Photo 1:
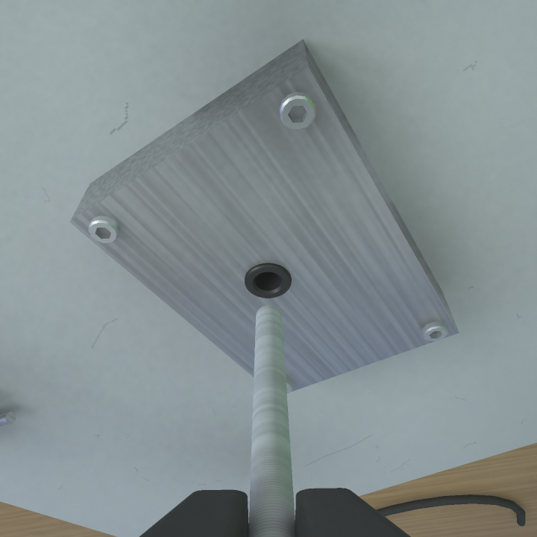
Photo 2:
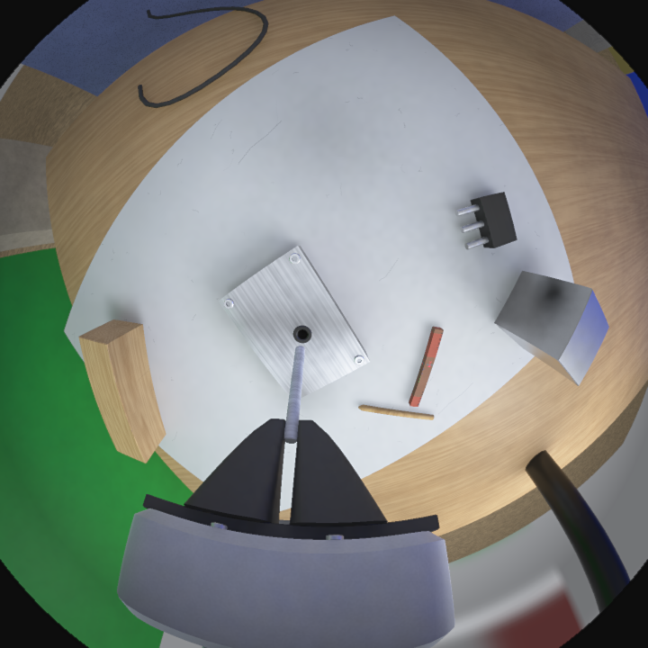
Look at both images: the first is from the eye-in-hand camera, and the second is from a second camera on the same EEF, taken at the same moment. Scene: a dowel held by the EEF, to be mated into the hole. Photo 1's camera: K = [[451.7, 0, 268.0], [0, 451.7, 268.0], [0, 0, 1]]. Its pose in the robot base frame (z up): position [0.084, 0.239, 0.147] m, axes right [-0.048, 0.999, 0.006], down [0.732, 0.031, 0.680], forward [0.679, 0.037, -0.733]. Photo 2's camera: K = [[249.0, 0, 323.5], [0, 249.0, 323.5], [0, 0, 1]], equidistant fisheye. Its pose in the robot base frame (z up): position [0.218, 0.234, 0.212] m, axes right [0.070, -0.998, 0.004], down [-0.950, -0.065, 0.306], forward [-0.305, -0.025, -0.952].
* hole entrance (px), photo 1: (268, 283)
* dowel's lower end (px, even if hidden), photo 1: (268, 315)
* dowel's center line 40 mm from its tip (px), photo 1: (271, 461)
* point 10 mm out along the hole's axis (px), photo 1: (268, 313)
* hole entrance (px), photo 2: (302, 334)
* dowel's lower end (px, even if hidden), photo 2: (300, 348)
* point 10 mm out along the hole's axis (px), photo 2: (301, 340)
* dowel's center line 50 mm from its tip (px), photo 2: (292, 423)
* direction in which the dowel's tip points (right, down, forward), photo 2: [0.01, -0.58, 0.81]
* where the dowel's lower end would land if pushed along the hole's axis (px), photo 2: (302, 340)
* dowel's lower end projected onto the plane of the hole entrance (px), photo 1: (268, 272)

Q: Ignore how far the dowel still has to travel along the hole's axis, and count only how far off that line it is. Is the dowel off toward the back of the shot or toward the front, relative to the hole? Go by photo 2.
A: Toward the back

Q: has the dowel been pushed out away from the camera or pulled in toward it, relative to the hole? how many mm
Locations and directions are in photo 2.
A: pushed out away from the camera, 3.5 mm

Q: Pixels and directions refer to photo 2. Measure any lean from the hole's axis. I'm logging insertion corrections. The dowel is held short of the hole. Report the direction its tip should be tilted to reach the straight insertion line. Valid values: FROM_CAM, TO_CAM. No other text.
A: FROM_CAM

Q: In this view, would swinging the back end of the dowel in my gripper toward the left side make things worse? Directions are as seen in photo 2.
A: No

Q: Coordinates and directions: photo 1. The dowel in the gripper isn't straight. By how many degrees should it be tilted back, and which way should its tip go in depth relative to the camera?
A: 18°, tip toward the camera

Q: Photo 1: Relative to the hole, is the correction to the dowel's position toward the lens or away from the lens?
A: Away from the lens

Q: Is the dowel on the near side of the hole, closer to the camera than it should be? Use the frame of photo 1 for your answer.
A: Yes
